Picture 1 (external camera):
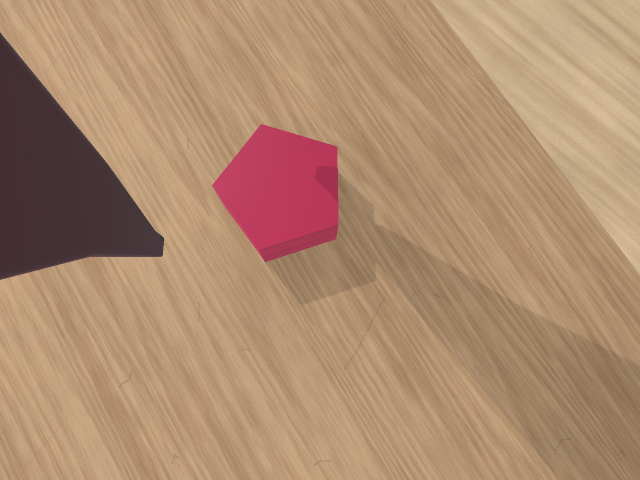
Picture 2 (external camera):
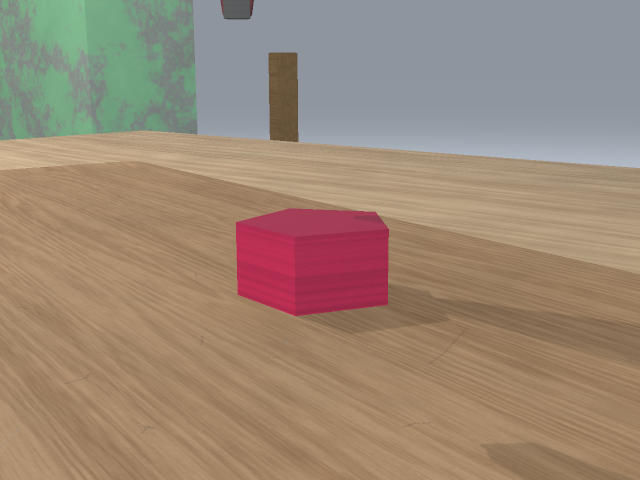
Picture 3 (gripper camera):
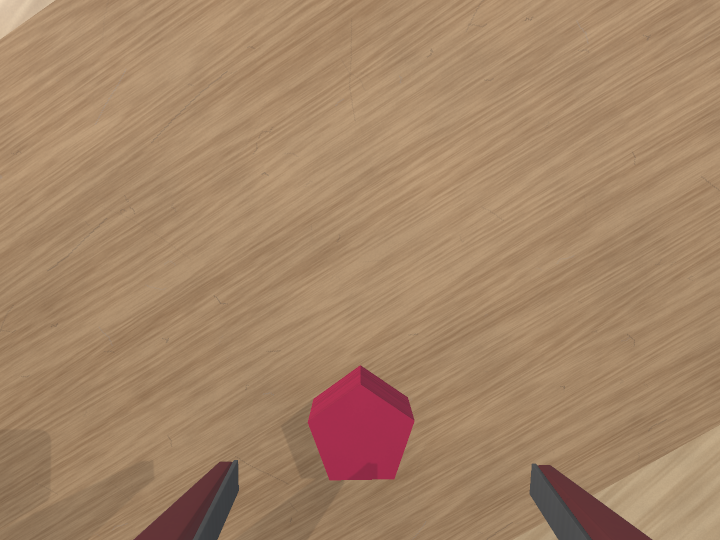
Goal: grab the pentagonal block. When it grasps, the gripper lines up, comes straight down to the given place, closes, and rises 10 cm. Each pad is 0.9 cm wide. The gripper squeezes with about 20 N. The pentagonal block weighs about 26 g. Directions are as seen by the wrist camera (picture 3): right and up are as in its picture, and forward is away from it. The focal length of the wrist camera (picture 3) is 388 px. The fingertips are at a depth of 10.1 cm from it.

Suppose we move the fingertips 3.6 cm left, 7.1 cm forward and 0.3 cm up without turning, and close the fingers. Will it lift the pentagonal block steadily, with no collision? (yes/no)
no

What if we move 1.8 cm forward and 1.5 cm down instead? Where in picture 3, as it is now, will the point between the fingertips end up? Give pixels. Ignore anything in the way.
[381, 493]

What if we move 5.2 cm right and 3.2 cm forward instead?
[528, 426]

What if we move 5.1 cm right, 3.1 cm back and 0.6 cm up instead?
[677, 535]
